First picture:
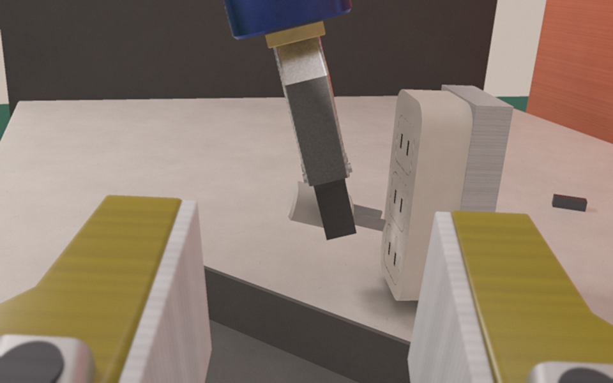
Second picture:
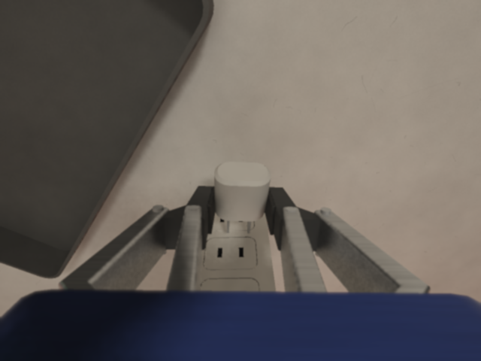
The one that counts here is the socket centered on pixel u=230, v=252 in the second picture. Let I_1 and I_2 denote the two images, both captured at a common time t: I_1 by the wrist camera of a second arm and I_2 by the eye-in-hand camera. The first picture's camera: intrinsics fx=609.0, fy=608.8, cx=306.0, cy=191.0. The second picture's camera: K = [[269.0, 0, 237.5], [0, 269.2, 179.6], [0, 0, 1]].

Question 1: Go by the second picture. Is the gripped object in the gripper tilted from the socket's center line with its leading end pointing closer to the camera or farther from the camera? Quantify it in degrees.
Farther, 12°

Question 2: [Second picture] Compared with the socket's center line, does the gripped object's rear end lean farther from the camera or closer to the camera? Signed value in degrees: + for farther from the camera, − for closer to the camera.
-12

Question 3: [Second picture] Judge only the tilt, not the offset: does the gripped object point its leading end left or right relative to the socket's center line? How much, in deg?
Left, 4°

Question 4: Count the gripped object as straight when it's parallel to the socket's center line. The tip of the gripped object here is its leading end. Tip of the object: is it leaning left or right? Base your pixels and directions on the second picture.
Left.

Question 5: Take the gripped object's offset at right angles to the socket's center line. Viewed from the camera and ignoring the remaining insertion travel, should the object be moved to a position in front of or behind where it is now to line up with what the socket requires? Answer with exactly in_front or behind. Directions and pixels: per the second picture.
in_front

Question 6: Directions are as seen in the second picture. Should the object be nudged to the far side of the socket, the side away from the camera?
No

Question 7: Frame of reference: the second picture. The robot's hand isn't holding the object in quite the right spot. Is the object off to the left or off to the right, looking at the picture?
It's off to the right.

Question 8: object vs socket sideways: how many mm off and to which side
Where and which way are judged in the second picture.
5 mm, right
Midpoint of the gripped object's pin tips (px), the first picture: x=382, y=221
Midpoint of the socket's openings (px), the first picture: x=398, y=200
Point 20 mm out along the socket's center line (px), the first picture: x=360, y=200
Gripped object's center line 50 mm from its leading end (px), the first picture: x=291, y=199
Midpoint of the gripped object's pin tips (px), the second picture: x=238, y=229
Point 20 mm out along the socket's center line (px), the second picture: x=229, y=227
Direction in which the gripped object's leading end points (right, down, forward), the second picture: [-0.05, 0.70, 0.71]
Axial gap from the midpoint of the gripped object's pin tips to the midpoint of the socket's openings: 6 mm
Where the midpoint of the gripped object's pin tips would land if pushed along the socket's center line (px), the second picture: x=238, y=235
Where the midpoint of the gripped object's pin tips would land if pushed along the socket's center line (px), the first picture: x=393, y=221
